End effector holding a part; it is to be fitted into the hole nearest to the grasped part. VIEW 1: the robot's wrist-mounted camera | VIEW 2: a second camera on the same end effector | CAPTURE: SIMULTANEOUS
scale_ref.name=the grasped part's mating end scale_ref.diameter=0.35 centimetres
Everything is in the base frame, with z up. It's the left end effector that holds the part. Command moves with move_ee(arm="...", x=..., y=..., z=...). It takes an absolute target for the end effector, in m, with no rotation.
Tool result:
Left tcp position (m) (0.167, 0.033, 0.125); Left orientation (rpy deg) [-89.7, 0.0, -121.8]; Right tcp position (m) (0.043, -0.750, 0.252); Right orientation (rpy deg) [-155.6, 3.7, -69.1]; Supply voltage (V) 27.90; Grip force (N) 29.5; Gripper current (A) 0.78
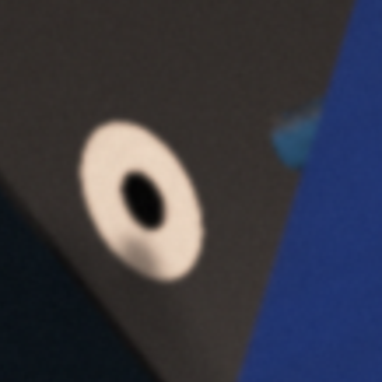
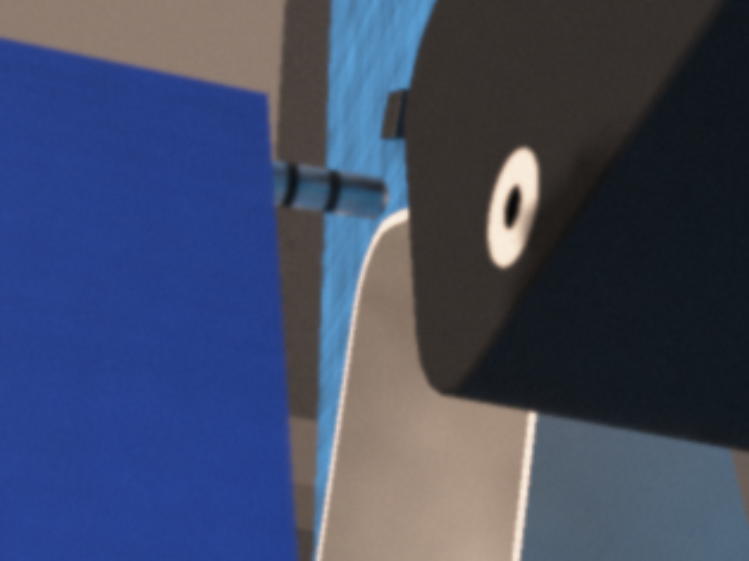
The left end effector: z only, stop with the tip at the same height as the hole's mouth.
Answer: move_ee(arm="left", x=0.167, y=0.033, z=0.114)
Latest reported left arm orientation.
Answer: [-89.7, 0.0, -121.8]
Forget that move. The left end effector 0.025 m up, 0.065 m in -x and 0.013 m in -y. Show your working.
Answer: Now at (0.167, 0.033, 0.125)
Move by (-0.065, -0.013, 0.025)
x: 0.167 - 0.065 = 0.102
y: 0.033 - 0.013 = 0.020
z: 0.125 + 0.025 = 0.150
Final answer: move_ee(arm="left", x=0.102, y=0.020, z=0.150)
